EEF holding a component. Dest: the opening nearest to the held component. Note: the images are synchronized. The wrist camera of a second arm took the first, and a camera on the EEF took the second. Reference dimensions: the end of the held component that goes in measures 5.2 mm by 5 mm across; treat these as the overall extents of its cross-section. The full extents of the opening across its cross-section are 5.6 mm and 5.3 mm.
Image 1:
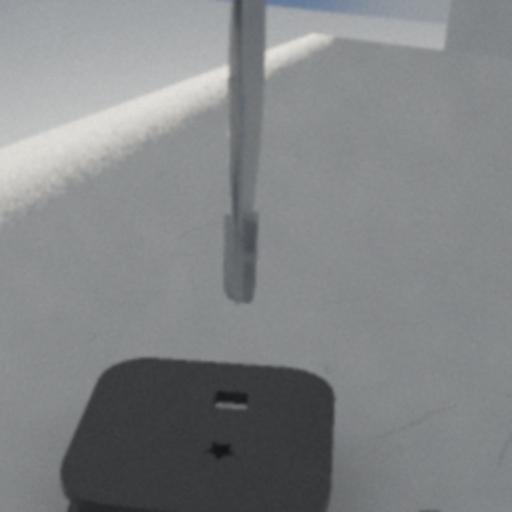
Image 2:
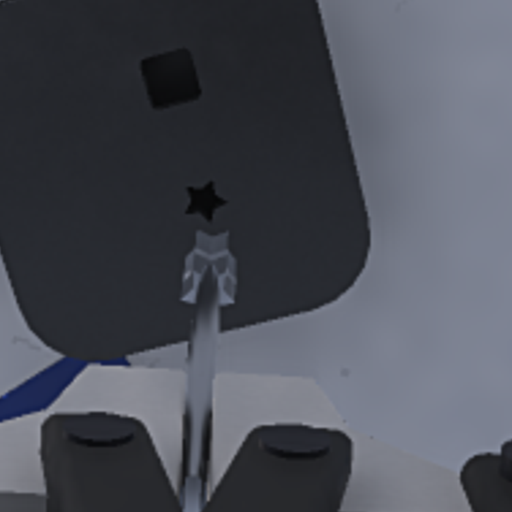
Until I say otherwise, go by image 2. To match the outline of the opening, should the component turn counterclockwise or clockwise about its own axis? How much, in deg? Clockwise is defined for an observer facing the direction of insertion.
19° counterclockwise
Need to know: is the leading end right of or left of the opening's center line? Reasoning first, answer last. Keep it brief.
Leading end at [211, 246], opening at [204, 201]
Gap along the axis ≈ 28.9 mm
Pushed straight in, it lands at [220, 183]
Its miss has a component of 16.1 px right
Scale that way ≈ 8.11 px/mm
Offset = 16.1 / 8.11 = 2.0 mm
Answer: Right
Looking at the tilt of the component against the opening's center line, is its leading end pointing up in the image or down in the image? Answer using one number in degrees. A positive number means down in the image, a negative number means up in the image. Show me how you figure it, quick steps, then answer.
Leading end at [211, 246]
50 mm back along its center line: [195, 460]
If it were straight, that would be at [186, 428]
The difference has a component of 31.3 px down in the image
At about 12.3 px/mm, that's 31.3 / 12.3 = 2.5 mm
Its tail end leans asin(2.5 / 50) = 3° that way, so its leading end points up in the image
Answer: -3
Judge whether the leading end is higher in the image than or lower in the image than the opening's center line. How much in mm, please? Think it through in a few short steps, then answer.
Leading end at [211, 246], opening at [204, 201]
Gap along the axis ≈ 28.9 mm
Pushed straight in, it lands at [220, 183]
Its miss has a component of 18.2 px up in the image
Scale that way ≈ 7.96 px/mm
Offset = 18.2 / 7.96 = 2.3 mm
Answer: 2.3 mm higher
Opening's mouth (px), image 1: [220, 450]
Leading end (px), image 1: [240, 299]
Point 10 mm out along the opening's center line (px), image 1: [221, 403]
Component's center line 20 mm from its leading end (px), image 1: [243, 177]
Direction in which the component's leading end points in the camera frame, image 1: [0.08, 0.78, 0.62]
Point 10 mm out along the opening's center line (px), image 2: [200, 221]
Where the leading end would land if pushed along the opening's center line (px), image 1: [235, 445]
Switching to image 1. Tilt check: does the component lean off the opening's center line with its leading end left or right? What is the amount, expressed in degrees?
0°
